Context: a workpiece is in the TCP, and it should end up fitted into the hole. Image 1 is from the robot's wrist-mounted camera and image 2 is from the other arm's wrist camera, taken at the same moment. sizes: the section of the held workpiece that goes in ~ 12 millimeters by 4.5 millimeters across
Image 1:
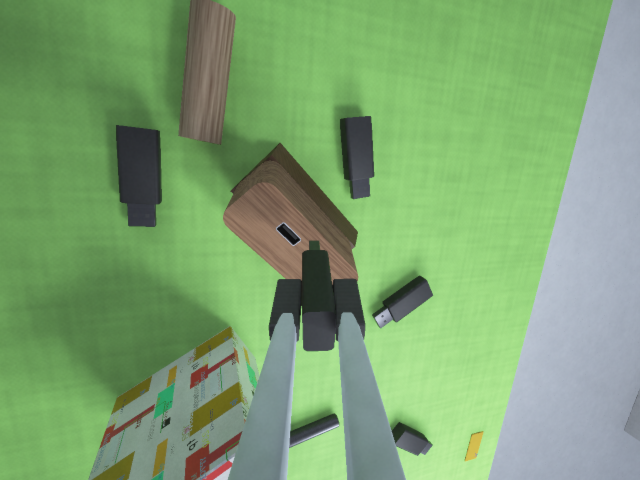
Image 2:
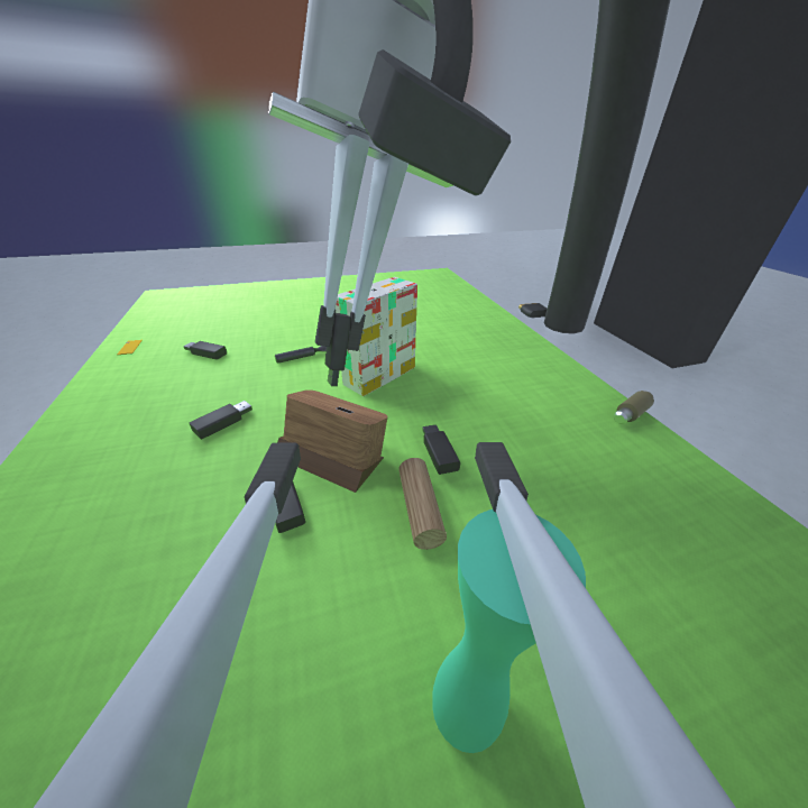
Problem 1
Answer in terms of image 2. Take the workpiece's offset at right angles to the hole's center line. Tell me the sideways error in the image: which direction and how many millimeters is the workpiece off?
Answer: Left, 10.9 mm
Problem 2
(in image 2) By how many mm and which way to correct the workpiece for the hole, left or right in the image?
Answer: 10.9 mm right
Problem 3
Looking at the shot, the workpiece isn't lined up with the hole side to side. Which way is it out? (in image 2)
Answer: Left
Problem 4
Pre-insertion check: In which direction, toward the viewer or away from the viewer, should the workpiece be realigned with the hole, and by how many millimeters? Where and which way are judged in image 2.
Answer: Away from the viewer, 5.1 mm
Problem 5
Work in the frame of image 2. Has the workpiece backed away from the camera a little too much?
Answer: No
